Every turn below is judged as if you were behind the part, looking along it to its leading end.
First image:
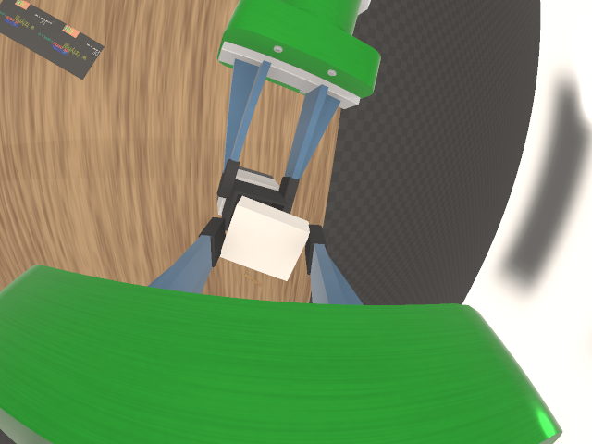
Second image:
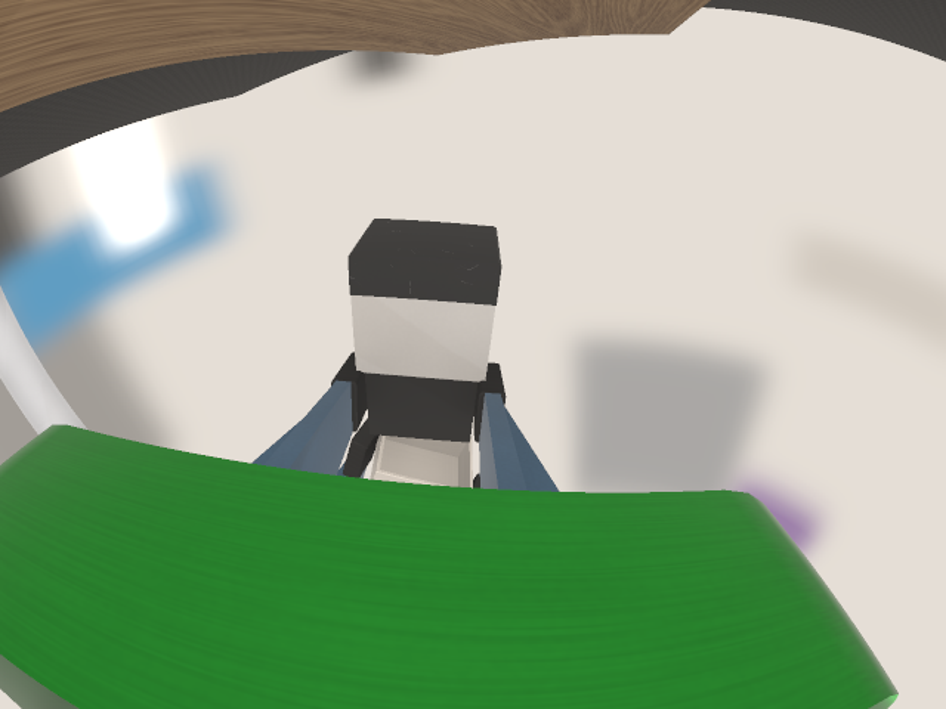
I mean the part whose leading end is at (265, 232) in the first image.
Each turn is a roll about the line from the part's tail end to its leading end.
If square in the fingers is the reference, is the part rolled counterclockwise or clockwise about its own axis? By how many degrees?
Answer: 18° clockwise
